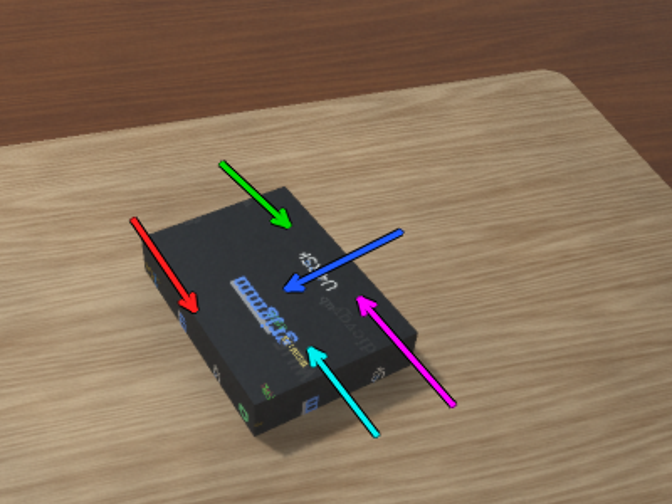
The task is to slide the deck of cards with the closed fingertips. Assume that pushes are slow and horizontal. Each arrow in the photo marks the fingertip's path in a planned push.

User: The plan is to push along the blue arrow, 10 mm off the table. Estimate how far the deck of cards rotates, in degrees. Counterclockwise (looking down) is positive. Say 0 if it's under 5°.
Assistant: 0
